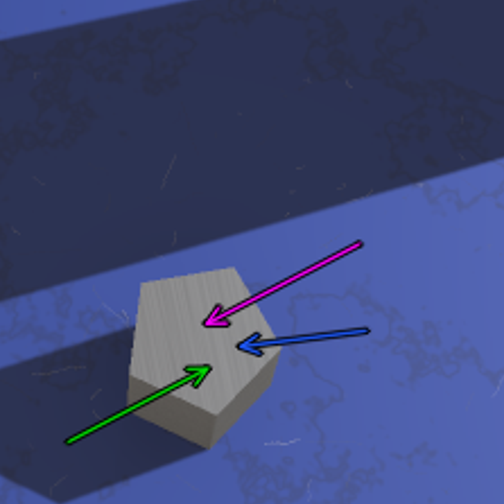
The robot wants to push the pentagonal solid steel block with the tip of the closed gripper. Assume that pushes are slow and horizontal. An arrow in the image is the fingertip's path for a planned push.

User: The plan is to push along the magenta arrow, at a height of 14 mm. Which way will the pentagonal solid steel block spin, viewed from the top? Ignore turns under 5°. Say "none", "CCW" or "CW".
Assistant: CCW
